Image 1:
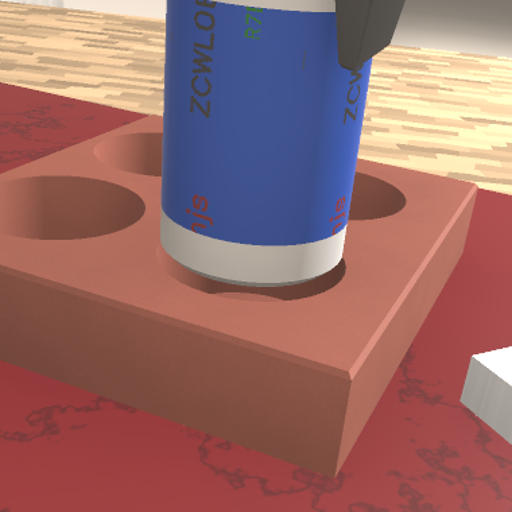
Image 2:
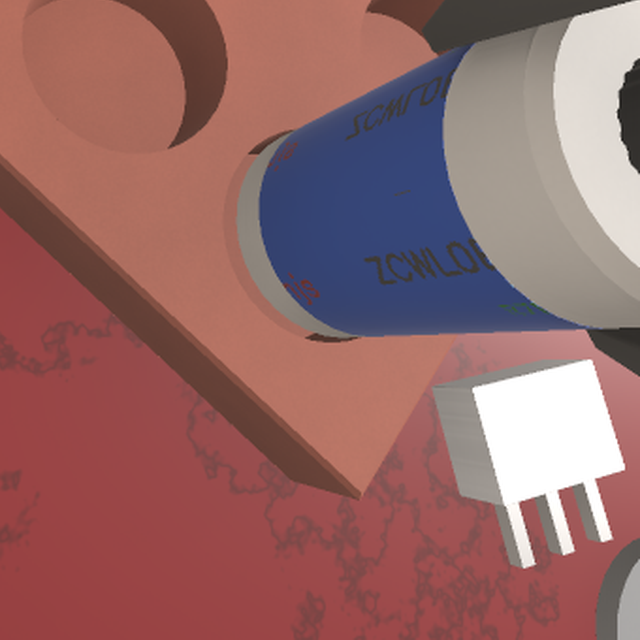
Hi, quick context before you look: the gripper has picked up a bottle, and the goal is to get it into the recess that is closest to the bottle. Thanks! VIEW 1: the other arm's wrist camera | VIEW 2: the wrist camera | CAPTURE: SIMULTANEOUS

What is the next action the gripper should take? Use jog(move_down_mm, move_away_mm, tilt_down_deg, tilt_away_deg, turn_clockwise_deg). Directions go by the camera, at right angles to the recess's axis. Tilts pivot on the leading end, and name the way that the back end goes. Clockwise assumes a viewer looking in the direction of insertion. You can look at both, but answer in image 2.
jog(-0.1, 0.4, 0, 0, 0)
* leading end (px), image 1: (251, 249)
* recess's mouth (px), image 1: (251, 256)
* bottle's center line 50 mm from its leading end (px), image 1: (270, 32)
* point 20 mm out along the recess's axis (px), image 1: (258, 178)
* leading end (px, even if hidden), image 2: (326, 231)
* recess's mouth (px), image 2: (321, 232)
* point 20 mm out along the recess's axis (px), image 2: (385, 215)
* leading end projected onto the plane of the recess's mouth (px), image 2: (320, 232)
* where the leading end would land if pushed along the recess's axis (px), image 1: (250, 257)
